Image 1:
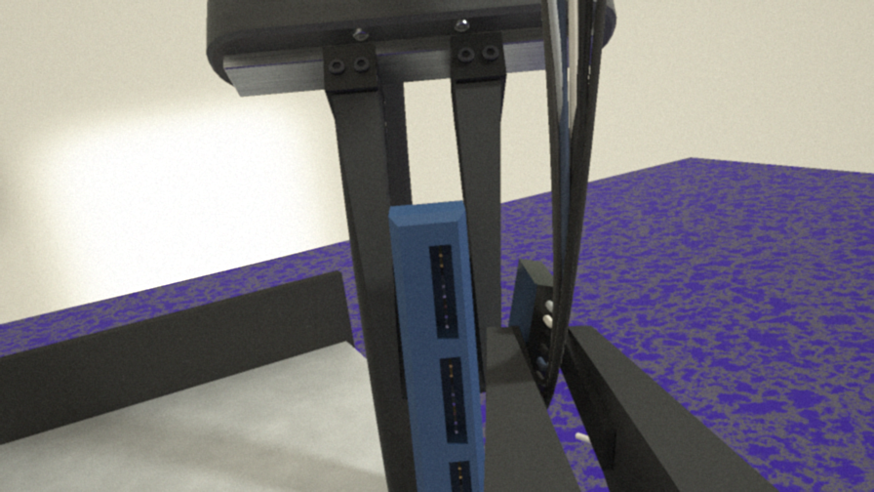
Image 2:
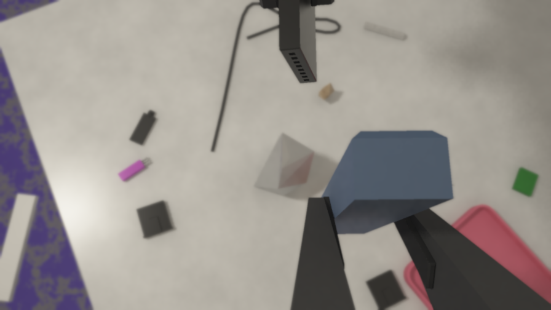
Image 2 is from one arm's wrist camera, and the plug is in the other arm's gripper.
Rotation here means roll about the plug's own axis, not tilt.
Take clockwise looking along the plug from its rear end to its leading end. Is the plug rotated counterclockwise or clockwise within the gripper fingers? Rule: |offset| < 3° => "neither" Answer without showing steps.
clockwise
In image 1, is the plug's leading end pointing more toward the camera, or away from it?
away
